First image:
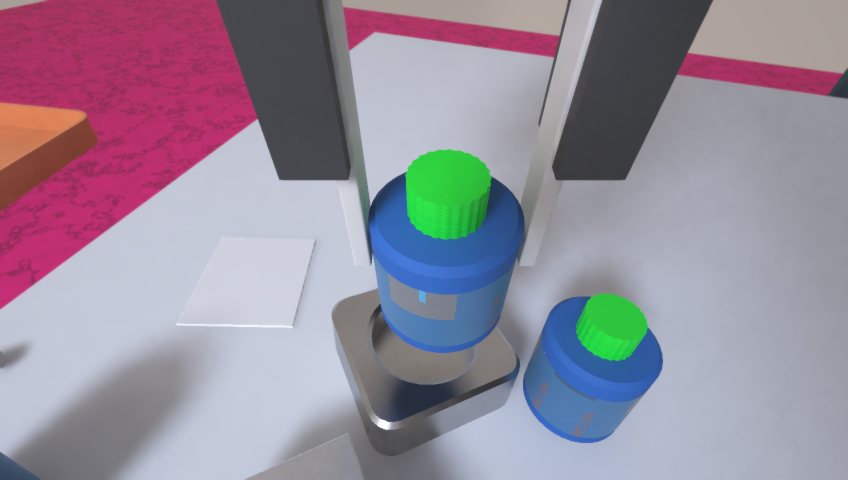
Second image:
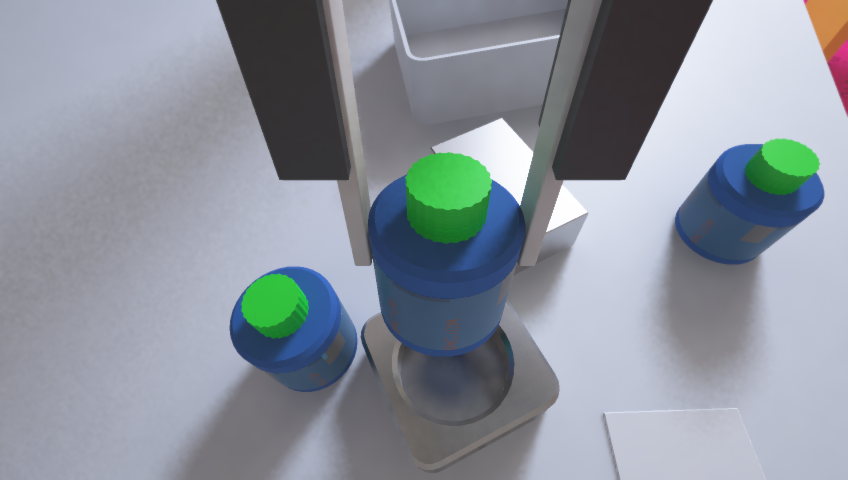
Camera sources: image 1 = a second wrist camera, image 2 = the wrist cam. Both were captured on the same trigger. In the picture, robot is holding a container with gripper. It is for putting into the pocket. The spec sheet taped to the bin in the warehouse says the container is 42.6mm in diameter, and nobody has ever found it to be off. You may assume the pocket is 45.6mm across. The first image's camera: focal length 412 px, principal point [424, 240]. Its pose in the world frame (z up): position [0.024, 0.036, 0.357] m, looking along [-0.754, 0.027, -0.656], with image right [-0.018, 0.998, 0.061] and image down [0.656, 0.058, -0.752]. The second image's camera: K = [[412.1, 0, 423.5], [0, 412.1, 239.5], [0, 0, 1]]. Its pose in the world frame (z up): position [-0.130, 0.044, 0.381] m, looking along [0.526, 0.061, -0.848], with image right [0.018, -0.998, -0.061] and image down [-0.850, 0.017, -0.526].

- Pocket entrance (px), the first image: [425, 331]
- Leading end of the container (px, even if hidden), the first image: [441, 298]
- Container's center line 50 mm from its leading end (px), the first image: [447, 195]
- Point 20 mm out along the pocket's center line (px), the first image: [428, 300]
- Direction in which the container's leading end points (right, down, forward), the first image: [0.00, 0.65, 0.76]
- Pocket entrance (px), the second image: [452, 359]
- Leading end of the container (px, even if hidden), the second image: [441, 302]
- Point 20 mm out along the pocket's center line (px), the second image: [452, 344]
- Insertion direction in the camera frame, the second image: [0.06, 0.53, 0.85]
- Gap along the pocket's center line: 0.034 m
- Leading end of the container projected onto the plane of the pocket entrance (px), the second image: [443, 333]
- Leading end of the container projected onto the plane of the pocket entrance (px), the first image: [433, 353]
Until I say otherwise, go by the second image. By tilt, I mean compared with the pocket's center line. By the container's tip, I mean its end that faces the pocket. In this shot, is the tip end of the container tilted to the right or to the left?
It's tilted to the left.
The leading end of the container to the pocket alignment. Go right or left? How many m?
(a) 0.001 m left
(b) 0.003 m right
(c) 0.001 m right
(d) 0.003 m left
b
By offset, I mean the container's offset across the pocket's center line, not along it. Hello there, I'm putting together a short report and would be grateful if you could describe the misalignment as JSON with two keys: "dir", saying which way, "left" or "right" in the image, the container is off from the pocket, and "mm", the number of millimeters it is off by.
{"dir": "left", "mm": 3}
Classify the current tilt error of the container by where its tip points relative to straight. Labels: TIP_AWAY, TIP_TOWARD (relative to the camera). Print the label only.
TIP_TOWARD
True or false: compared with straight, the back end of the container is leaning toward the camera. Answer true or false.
false
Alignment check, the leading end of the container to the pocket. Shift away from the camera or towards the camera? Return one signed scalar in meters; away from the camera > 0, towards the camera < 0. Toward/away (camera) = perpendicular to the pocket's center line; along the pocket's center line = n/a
-0.011
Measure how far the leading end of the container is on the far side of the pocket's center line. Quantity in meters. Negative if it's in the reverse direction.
0.011
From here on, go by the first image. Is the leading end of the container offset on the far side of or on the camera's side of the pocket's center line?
Camera's side
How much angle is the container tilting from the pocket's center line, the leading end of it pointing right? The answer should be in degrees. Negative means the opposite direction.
3
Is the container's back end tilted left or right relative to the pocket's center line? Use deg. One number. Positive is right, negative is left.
-3
